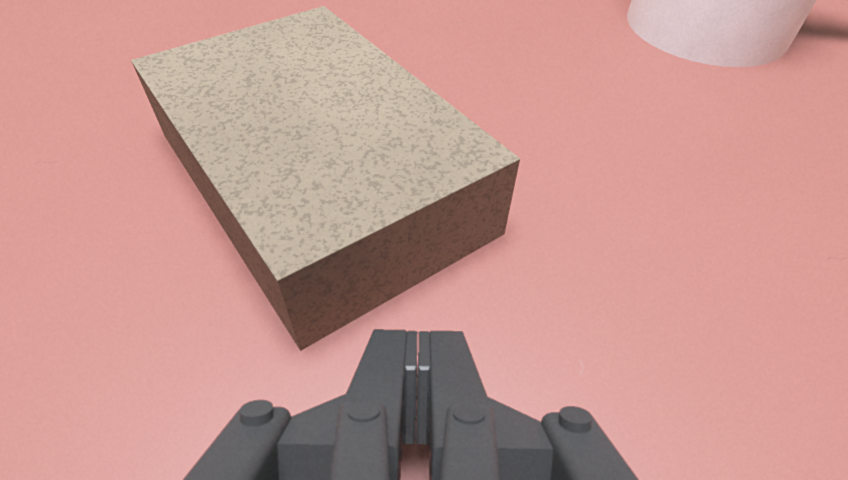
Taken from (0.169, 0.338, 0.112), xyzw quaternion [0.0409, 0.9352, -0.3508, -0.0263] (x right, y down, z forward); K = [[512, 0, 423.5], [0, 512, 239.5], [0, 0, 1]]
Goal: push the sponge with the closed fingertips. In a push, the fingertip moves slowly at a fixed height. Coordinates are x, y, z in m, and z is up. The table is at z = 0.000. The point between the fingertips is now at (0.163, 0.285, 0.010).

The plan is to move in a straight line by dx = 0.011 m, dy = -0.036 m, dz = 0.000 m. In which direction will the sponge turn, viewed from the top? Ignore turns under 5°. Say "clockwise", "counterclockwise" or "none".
none

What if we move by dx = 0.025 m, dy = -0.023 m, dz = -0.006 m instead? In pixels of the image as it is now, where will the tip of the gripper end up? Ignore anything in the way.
(310, 299)

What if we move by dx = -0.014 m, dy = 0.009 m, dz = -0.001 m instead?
(490, 400)

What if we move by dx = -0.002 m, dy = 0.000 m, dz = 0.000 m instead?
(427, 363)

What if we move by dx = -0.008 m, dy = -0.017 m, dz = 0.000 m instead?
(443, 298)

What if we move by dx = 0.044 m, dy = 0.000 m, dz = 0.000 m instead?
(211, 380)
